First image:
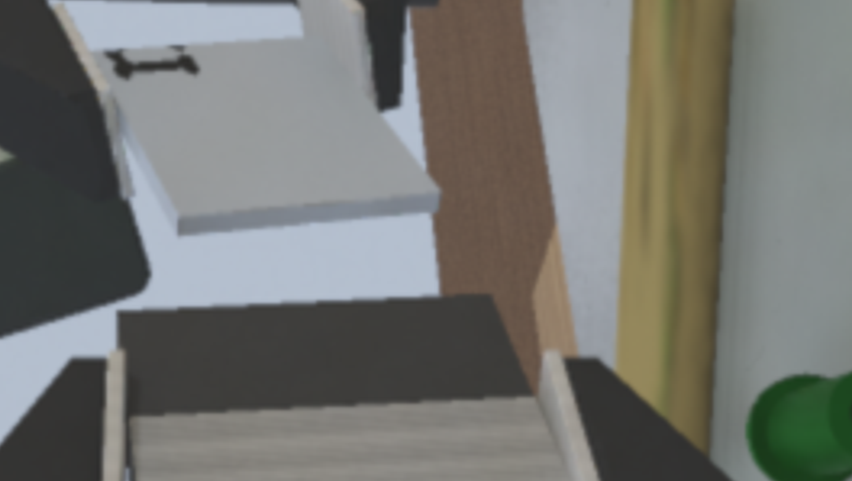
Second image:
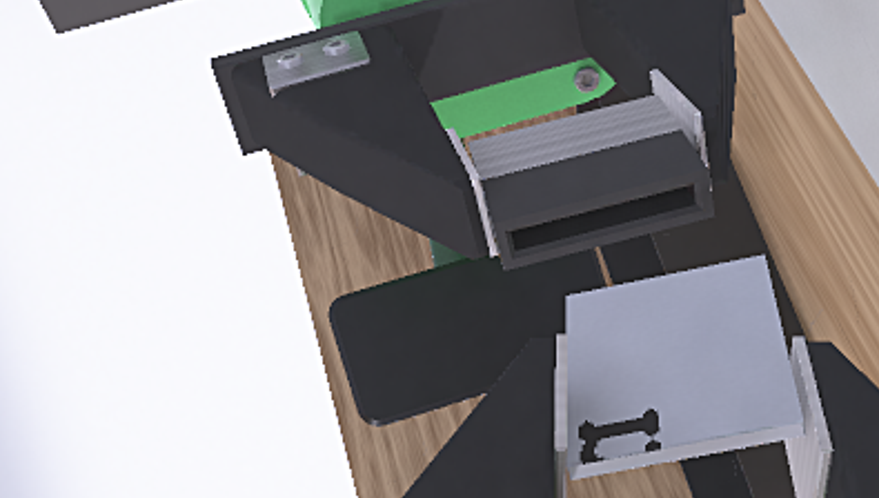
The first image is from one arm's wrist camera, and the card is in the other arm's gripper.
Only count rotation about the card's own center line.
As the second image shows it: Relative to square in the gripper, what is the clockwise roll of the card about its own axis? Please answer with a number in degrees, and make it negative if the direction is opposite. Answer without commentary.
-15

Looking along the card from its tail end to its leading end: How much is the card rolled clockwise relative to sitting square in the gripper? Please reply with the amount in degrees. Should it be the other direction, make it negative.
-15

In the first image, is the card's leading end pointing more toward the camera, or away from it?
Toward
